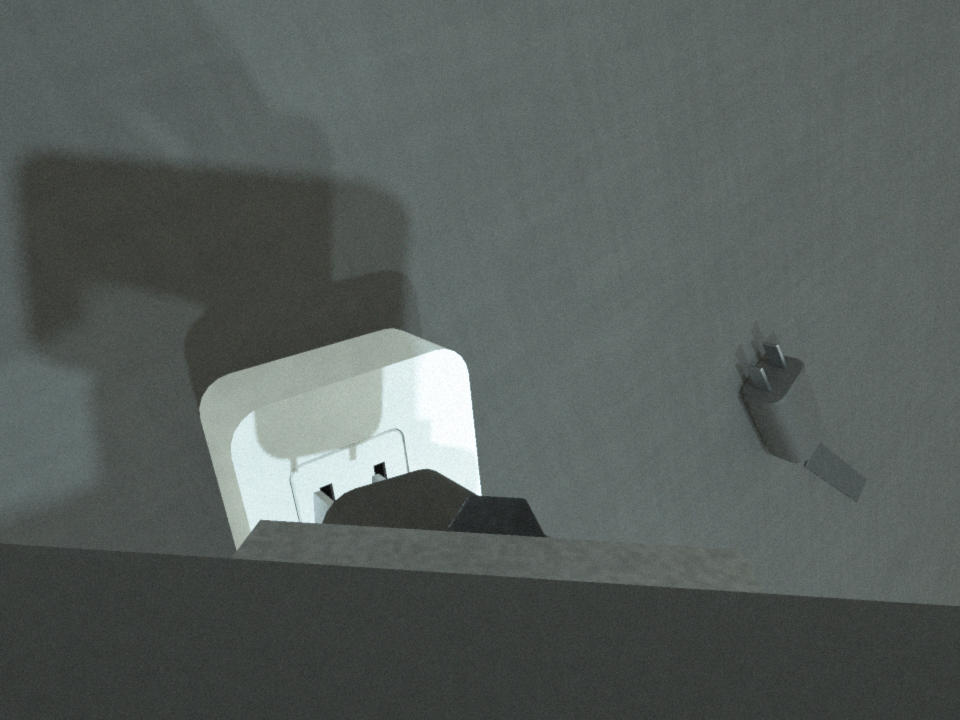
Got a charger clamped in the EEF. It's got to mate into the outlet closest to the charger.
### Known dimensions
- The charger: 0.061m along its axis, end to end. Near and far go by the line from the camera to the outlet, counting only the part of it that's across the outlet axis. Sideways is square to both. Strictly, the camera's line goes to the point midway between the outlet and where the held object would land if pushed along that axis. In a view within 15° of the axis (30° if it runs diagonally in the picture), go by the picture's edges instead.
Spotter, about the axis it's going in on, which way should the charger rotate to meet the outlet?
Counterclockwise

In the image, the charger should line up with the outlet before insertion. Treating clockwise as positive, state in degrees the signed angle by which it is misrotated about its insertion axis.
+9°

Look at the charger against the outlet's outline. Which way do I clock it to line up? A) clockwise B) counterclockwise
B

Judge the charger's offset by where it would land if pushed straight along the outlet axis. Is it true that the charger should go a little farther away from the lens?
Yes

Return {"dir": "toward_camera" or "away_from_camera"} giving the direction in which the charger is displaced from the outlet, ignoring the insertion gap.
{"dir": "toward_camera"}

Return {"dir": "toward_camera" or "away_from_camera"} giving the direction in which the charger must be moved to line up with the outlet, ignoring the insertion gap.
{"dir": "away_from_camera"}

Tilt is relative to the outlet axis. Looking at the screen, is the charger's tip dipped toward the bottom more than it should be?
Yes
